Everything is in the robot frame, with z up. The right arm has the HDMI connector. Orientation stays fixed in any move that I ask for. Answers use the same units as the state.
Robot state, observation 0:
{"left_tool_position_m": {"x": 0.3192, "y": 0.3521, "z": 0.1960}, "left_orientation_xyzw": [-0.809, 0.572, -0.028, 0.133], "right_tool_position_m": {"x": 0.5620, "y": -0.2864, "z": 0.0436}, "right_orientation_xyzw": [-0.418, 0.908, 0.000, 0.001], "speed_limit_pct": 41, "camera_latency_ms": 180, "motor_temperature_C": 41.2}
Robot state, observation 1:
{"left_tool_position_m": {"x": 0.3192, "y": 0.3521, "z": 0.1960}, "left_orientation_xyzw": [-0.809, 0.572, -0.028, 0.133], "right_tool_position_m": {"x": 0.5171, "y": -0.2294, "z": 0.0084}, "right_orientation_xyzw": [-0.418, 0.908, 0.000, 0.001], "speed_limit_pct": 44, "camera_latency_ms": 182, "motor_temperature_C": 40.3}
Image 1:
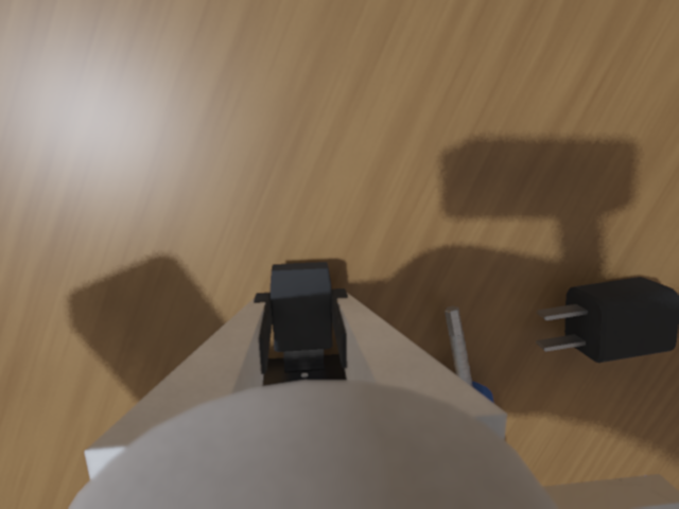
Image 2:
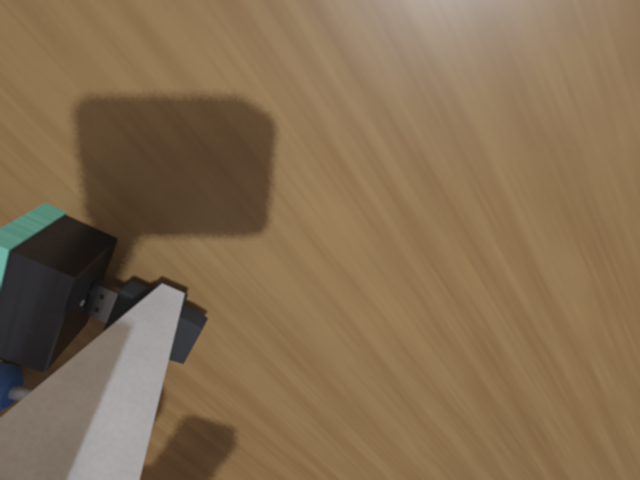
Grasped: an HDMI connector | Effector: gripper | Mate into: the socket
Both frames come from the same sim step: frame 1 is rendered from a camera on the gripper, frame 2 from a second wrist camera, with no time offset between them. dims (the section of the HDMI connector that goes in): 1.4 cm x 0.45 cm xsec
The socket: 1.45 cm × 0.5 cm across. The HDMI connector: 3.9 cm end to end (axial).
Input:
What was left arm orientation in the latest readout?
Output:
[-0.809, 0.572, -0.028, 0.133]
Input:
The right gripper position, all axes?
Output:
{"x": 0.5171, "y": -0.2294, "z": 0.0084}
